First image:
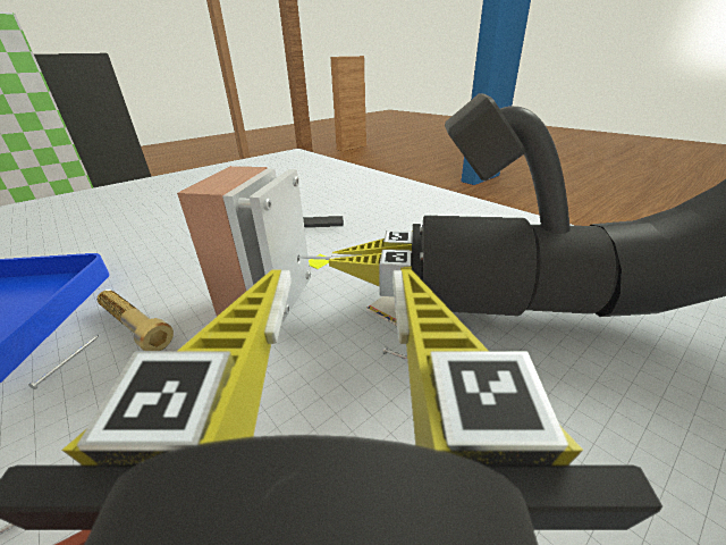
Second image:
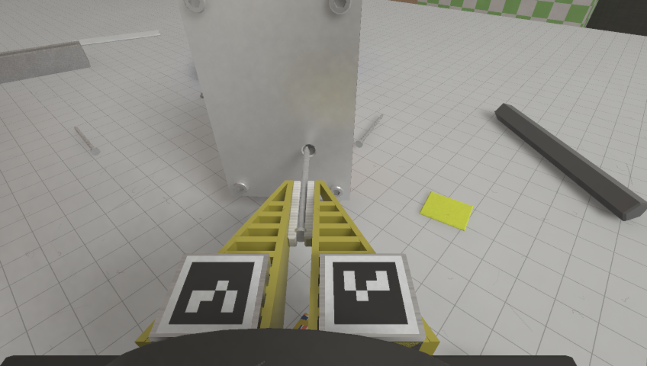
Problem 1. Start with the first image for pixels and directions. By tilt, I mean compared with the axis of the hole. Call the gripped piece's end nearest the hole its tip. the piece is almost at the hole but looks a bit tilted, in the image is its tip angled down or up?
its tip is angled down.

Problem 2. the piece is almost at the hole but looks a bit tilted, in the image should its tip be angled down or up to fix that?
its tip should be angled up.

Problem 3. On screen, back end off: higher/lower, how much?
Higher, 2°

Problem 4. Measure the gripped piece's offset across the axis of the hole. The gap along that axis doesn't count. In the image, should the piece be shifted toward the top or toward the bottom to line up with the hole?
Toward the bottom

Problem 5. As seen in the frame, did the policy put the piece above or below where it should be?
Above

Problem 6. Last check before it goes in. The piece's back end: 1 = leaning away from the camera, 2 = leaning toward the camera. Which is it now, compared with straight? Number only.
1

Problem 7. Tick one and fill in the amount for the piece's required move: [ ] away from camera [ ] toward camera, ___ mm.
Away from camera, 1.5 mm

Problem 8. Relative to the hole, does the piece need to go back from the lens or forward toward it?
Back from the lens, 1.5 mm.

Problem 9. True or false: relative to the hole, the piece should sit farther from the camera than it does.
True
